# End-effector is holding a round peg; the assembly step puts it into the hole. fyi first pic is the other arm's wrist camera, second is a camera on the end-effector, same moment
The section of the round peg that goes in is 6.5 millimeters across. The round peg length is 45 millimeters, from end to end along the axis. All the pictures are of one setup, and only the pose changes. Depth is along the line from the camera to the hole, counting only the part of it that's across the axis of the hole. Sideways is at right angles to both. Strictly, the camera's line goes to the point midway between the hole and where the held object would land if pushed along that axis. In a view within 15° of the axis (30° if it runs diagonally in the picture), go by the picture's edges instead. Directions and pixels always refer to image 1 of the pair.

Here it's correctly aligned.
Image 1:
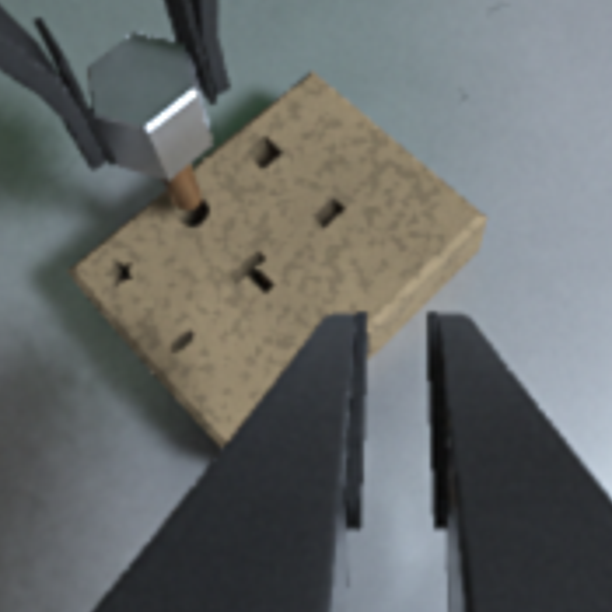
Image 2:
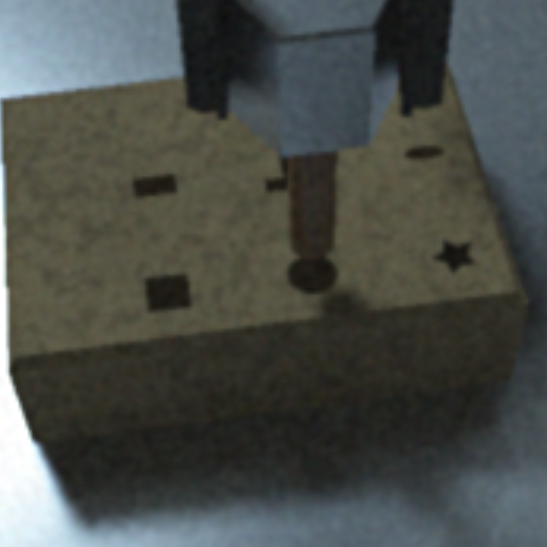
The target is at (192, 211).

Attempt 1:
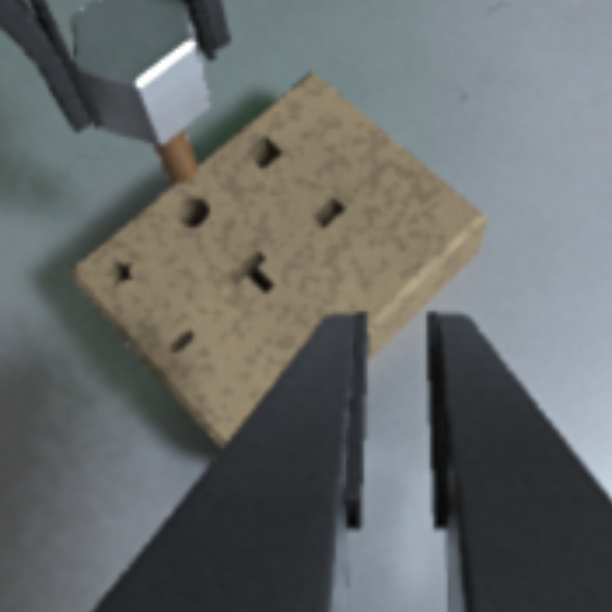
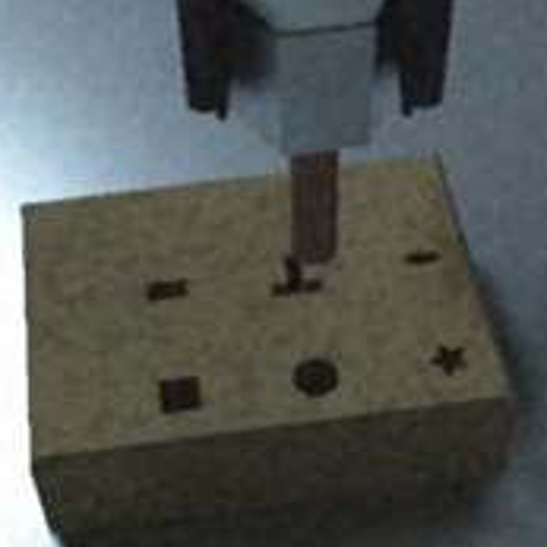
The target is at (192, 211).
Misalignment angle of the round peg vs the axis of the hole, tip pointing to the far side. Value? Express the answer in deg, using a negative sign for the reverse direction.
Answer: 0
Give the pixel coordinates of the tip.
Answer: (180, 169)

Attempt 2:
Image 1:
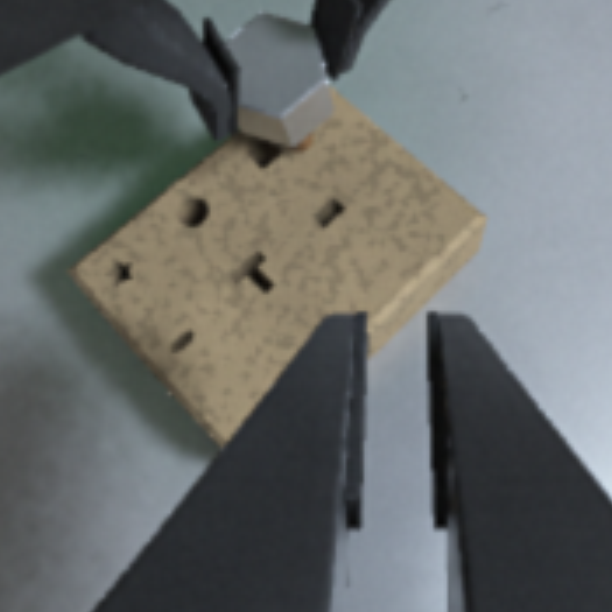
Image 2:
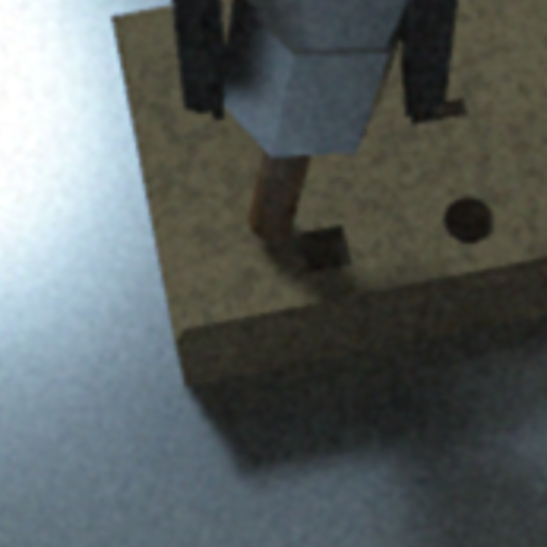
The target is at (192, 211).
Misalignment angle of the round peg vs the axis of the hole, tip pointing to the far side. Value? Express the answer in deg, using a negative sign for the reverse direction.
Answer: 12
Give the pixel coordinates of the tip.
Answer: (299, 138)

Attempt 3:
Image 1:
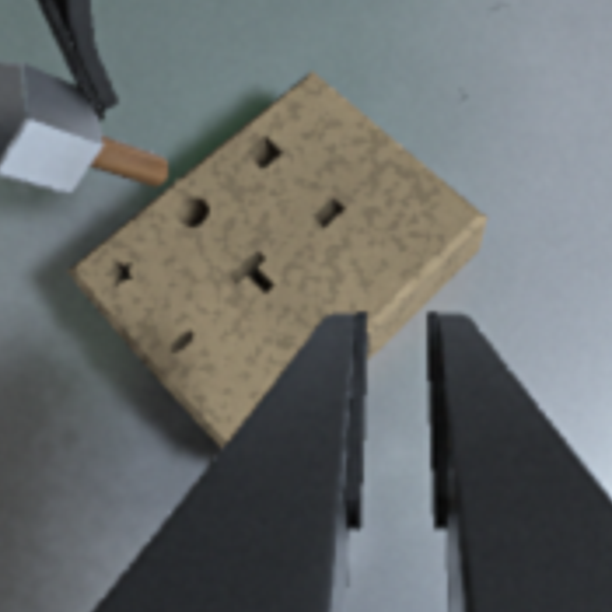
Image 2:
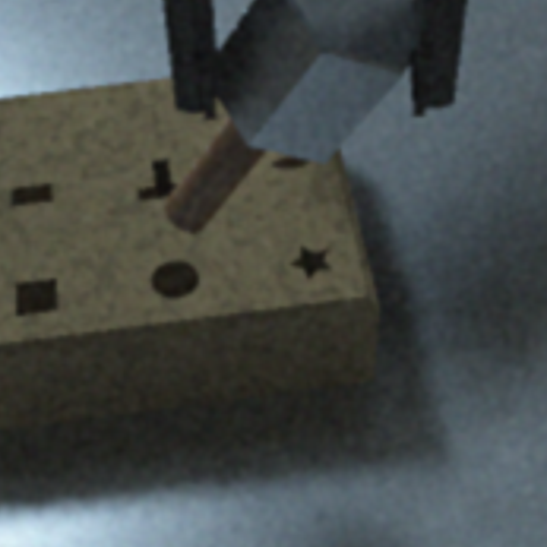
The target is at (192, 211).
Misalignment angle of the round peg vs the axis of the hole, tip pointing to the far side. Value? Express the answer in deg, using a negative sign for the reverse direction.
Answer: 1
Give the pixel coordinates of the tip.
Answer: (156, 170)

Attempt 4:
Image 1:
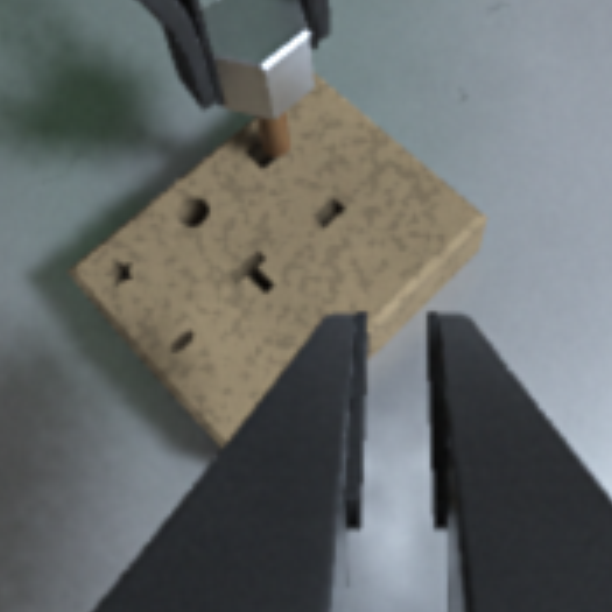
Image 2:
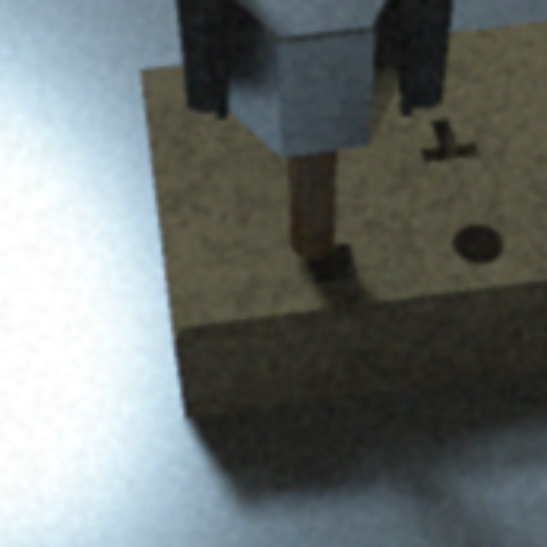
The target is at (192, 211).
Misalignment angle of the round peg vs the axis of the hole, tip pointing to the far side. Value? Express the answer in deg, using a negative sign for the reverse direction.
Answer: 0
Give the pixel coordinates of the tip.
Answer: (276, 144)
